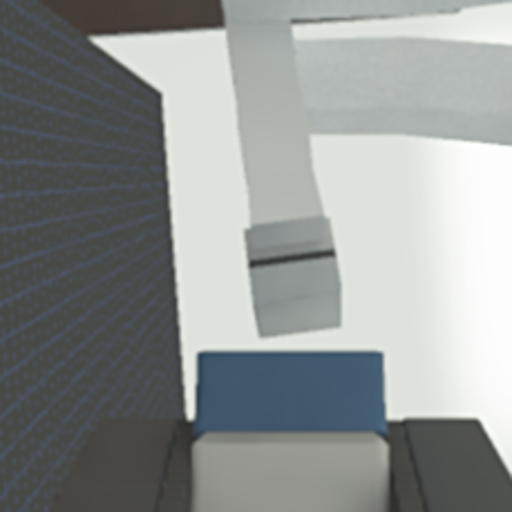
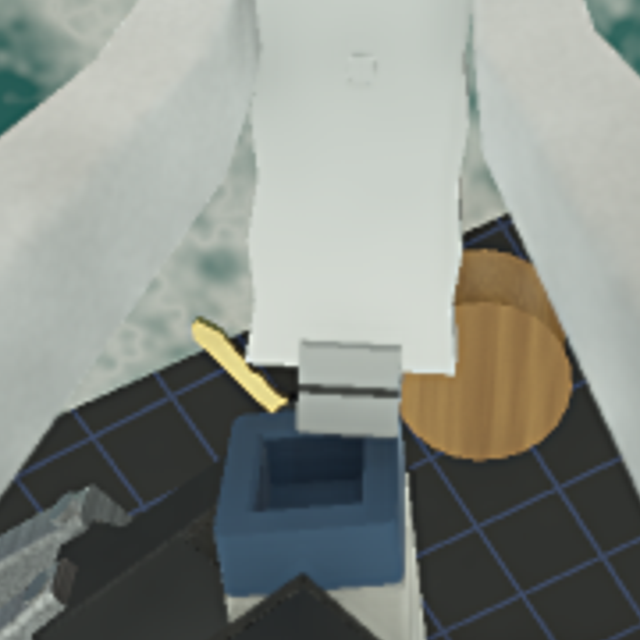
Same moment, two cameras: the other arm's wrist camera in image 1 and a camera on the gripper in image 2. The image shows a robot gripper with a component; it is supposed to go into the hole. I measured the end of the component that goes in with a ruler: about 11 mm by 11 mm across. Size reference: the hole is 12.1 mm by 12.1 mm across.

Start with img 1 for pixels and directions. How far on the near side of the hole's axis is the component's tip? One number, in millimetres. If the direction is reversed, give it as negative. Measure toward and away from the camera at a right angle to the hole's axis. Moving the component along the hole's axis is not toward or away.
-5.6
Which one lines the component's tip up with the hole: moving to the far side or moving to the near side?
Near side
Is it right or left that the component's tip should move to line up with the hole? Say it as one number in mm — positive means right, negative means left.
-1.1
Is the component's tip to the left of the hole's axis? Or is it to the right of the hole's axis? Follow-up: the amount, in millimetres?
Right, 1.1 mm
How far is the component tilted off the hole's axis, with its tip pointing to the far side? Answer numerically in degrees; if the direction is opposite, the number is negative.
-7.7
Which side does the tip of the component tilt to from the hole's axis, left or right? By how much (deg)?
Right, 7.5°
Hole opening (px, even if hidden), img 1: (290, 372)
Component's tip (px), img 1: (299, 317)
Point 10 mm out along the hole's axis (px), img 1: (290, 289)
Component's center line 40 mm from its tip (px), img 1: (261, 65)
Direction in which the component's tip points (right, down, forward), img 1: [0.13, 0.86, -0.49]
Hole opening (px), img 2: (310, 466)
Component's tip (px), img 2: (351, 409)
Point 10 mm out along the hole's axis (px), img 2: (300, 393)
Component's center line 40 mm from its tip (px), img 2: (364, 68)
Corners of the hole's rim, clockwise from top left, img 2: (263, 435), (365, 426), (361, 499), (252, 507)
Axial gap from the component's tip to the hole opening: 8.3 mm
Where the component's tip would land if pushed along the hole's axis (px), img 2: (359, 469)
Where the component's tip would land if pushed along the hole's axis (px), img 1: (299, 383)
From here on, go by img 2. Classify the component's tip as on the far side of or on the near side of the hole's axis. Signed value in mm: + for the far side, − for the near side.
-1.9
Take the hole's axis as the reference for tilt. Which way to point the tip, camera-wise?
Away from the camera.
